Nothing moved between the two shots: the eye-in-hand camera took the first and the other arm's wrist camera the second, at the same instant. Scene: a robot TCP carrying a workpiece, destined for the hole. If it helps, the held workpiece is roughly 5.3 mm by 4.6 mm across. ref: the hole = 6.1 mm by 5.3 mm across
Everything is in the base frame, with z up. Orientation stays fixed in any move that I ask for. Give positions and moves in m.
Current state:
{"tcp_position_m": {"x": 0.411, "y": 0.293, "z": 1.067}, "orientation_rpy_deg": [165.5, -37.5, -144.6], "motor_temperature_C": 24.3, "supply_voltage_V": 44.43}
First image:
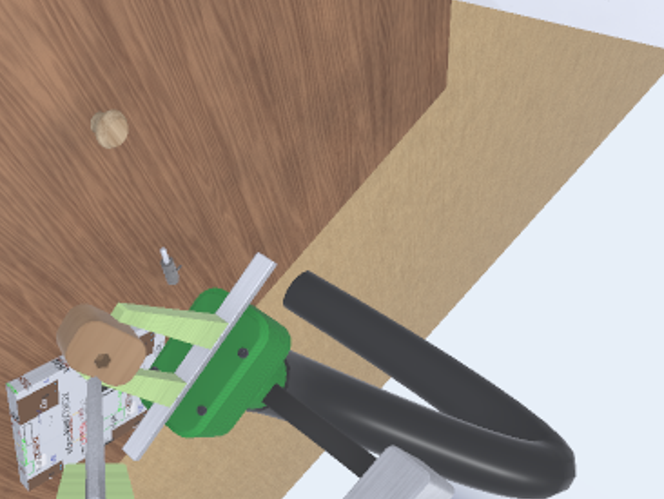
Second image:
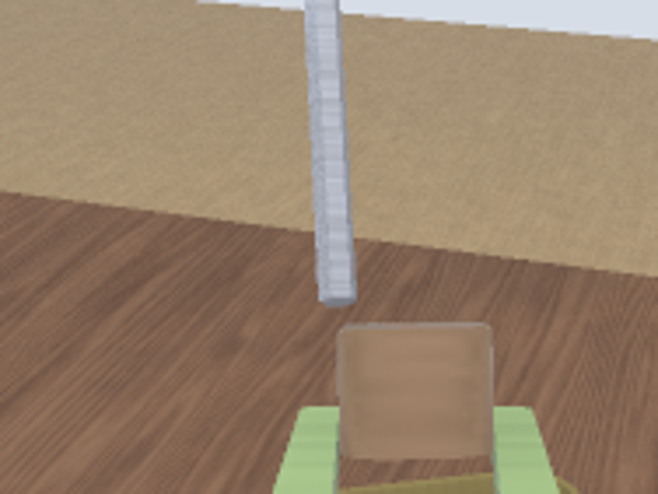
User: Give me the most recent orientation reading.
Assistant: [165.5, -37.5, -144.6]
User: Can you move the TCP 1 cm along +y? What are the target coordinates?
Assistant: {"x": 0.411, "y": 0.303, "z": 1.067}
